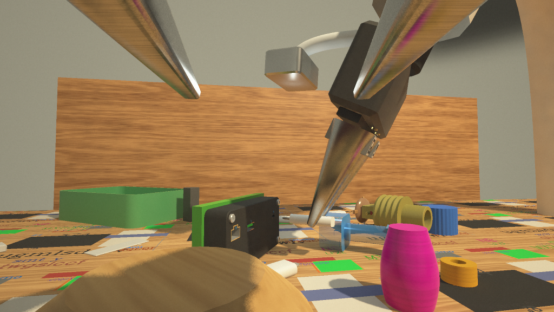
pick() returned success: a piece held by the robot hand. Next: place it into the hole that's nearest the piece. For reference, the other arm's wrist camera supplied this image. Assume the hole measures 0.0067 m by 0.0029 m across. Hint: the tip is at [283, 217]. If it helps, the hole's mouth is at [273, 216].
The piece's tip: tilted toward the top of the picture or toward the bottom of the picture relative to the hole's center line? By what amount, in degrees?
Up, 1 deg
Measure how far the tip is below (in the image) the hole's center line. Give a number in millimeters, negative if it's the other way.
1
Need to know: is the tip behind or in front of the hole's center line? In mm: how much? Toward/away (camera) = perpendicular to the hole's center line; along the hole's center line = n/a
Unclear from this view: probably between 7 mm in front and 5 mm behind. I'd look again from closer, or from another side.
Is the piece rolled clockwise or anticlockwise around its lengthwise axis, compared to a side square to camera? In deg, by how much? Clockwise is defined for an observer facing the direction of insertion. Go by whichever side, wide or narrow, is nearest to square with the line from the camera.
Unclear from this view: somewhere between 57 deg clockwise and 11 deg anticlockwise. I'd look again from closer, or from another side.
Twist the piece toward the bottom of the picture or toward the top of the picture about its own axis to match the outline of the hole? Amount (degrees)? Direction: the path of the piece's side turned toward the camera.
Hard to tell from this view: probably between 35 deg up and 33 deg down. A closer look or another angle would help.
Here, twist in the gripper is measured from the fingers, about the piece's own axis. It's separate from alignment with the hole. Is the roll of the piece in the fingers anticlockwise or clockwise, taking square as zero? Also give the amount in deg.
Can't tell exactly from this view: probably between 45 deg clockwise and 24 deg anticlockwise. I'd look again from closer, or from another side.
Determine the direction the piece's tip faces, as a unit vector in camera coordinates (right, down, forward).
[-0.92, 0.01, 0.39]
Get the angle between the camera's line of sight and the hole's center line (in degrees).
69 deg
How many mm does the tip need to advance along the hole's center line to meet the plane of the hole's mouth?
11 mm
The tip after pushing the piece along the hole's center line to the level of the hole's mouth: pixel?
[272, 217]
